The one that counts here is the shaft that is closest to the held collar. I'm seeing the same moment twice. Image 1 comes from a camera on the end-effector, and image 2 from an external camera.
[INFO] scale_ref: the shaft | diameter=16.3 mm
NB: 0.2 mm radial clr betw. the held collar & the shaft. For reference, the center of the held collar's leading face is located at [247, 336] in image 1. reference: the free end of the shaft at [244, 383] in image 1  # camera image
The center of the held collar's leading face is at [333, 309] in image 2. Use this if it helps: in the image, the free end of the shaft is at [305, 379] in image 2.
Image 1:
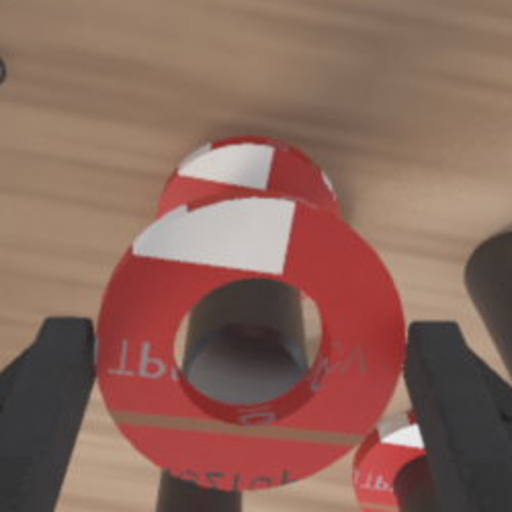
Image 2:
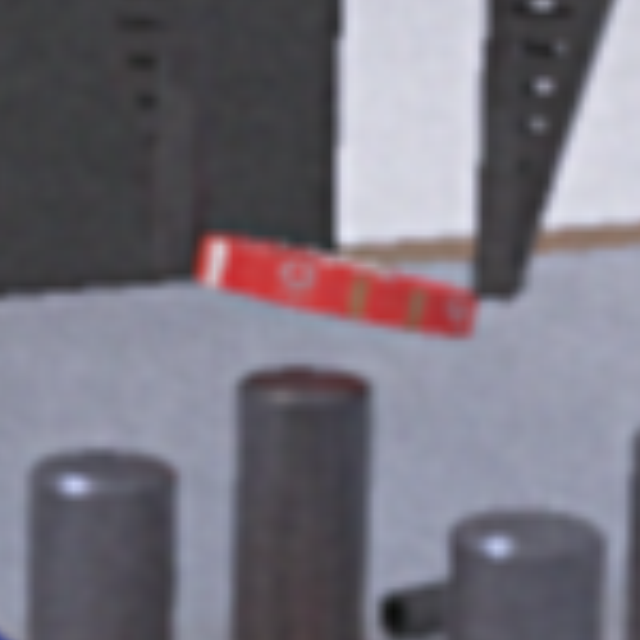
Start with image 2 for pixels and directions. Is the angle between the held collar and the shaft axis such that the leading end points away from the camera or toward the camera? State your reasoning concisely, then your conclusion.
If it were straight, the held collar would be seen about 78° from end-on
It's seen about 87° from end-on
Its back end leans 87 - 78 = 9° away from the camera, so its leading end points toward the camera
Final answer: Toward

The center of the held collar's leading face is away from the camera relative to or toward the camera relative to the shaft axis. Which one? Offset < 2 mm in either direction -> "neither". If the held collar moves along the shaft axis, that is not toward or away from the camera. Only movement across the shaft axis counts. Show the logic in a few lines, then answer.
Image 2: leading end at [333, 309], shaft at [305, 379]
Image 1: leading end at [247, 336], shaft at [244, 383]
Let g be the gap along the axis, d the offset away from image 2's camera, and s the offset to the right in image 2
s ≈ 3.0 mm
In image 2 it looks 8.3 mm out along the axis: 0.98 g + 0.22 d = 8.3
In image 1 it looks -5.2 mm out along the axis: 0.58 g - 0.79 d - 0.22 s = -5.2
Solving: g = 6.2 mm, d = 10.3 mm
Final answer: Away

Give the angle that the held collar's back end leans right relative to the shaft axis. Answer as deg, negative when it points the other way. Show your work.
Leading end at [333, 309]
10 mm back along its center line: [351, 225]
If it were straight, that would be at [336, 225]
The difference has a component of 15.6 px right
At about 8.59 px/mm, that's 15.6 / 8.59 = 1.8 mm
Its back end leans asin(1.8 / 10) = 10° that way, so its leading end points left
Final answer: 10
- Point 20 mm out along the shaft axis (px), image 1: [242, 495]
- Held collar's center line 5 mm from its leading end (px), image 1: [253, 353]
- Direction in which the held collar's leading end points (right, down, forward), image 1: [-0.12, -0.33, 0.94]
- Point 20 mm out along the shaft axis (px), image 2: [310, 208]
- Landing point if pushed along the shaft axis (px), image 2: [332, 361]
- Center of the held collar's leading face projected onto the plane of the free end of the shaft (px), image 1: [247, 309]
